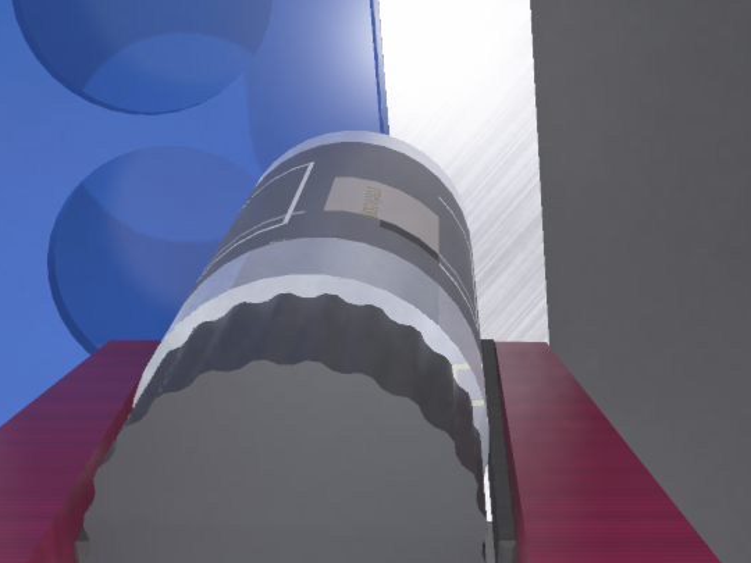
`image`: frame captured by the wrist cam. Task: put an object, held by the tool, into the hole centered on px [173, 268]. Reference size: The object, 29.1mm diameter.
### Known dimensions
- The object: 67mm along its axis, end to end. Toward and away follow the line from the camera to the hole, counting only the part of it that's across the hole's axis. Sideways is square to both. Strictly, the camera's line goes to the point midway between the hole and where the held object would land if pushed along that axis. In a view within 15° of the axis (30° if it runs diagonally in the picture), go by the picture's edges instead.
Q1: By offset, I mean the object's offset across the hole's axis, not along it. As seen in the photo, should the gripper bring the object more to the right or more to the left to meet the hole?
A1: It should bring it more to the left.
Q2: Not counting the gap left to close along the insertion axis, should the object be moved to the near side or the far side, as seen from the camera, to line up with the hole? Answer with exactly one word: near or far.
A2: far
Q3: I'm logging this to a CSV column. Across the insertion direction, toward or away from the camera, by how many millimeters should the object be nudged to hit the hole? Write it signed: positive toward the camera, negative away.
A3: -18.7
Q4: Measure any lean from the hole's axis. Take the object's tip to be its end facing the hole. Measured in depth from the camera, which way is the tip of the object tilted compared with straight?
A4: Toward the camera
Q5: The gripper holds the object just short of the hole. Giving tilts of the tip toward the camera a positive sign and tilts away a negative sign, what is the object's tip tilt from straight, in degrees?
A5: +3°
